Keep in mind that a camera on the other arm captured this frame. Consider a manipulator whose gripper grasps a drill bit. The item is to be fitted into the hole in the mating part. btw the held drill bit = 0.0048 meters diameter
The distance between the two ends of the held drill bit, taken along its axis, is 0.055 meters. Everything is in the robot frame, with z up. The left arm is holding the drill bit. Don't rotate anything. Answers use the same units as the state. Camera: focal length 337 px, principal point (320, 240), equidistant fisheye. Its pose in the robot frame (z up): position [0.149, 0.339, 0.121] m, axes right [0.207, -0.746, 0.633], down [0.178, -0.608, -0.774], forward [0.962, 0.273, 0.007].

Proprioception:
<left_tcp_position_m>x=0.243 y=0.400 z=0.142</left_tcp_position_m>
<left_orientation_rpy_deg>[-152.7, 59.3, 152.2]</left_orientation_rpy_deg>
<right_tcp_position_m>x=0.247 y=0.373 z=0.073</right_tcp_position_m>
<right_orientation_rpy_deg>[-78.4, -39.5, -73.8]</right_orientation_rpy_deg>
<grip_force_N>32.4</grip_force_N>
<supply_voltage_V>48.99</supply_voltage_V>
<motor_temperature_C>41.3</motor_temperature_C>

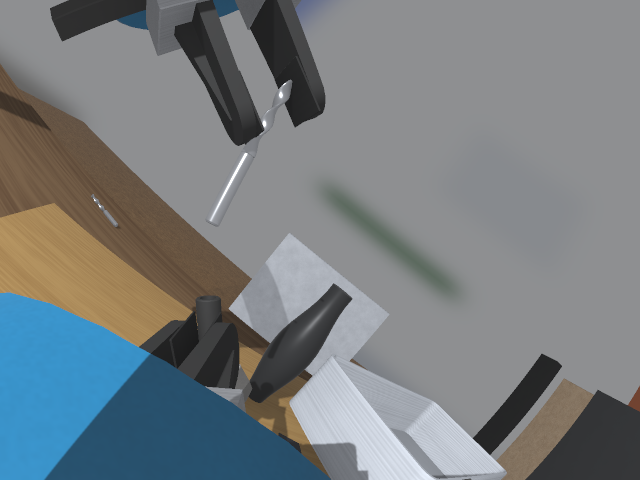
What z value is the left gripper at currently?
0.142

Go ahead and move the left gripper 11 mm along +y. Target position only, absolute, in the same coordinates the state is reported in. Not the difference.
x=0.243 y=0.411 z=0.142
